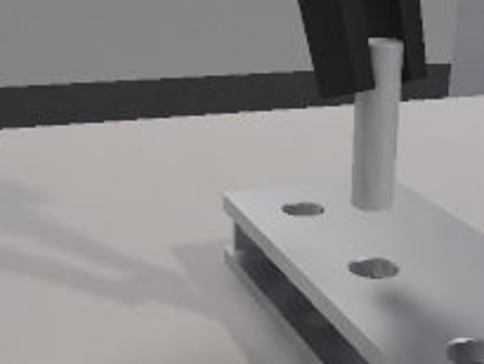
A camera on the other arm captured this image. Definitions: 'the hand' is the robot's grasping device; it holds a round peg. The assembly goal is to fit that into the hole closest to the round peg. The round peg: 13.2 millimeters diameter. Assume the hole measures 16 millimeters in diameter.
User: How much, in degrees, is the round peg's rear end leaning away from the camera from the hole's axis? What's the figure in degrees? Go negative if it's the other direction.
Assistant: +1
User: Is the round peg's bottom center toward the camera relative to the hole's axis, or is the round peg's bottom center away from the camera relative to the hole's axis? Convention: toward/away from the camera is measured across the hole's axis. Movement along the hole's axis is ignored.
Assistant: Toward
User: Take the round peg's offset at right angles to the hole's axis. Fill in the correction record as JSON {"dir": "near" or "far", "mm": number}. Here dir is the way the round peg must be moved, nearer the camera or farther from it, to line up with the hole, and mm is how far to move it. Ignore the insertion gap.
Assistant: {"dir": "far", "mm": 3.1}
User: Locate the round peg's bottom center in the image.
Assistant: [371, 205]
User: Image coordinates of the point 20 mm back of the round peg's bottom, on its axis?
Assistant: [375, 141]
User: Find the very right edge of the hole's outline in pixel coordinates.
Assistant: [398, 269]
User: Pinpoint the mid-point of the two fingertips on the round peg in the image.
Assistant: [374, 88]
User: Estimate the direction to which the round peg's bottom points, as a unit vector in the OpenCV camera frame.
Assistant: [0.00, 0.89, 0.46]
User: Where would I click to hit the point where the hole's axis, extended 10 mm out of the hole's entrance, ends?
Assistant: [375, 238]
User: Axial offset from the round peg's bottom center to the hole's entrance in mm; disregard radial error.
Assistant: 22.0 mm
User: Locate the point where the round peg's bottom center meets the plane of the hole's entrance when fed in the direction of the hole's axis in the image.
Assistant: [367, 271]
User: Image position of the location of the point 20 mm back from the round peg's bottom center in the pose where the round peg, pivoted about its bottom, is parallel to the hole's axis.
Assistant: [376, 141]
